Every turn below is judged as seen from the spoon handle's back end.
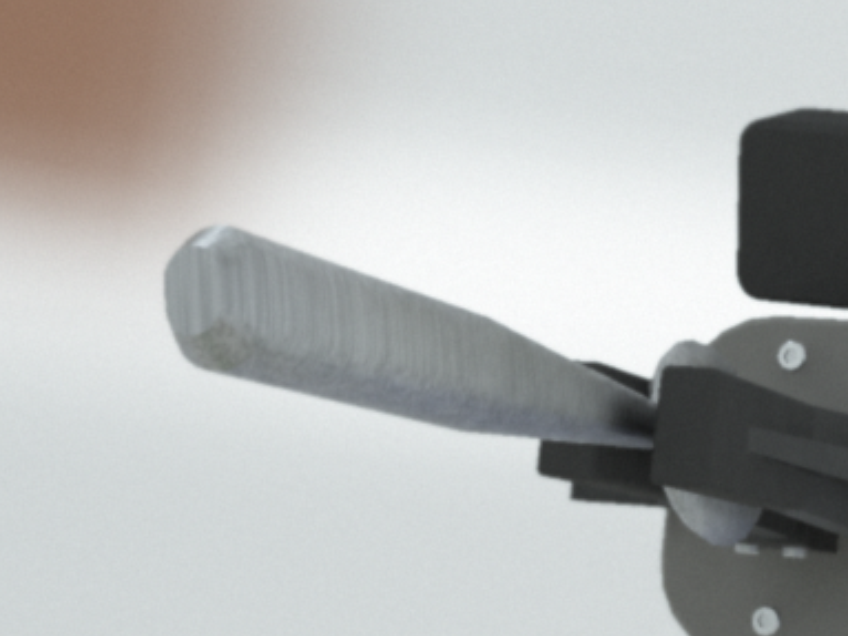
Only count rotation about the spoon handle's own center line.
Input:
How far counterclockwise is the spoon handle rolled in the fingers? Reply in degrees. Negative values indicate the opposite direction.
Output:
-12
